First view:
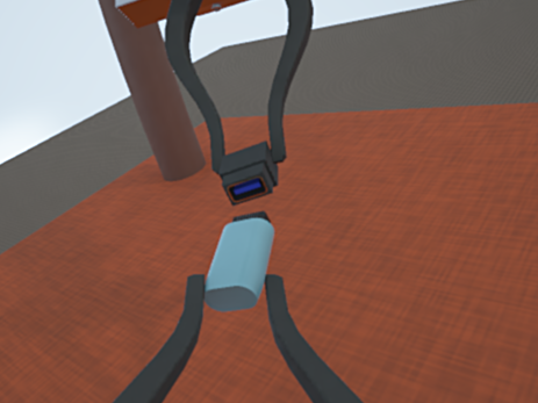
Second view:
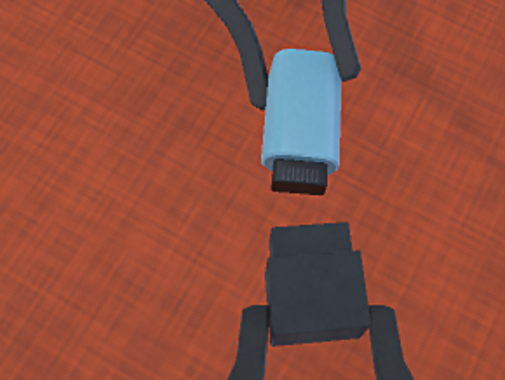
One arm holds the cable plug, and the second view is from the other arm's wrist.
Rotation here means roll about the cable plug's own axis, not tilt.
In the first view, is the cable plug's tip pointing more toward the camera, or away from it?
Away
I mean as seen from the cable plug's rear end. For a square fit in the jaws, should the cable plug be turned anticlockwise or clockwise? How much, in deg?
Clockwise, 25°
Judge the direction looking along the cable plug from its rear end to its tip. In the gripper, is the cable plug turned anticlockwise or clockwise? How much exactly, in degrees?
Anticlockwise, 25°
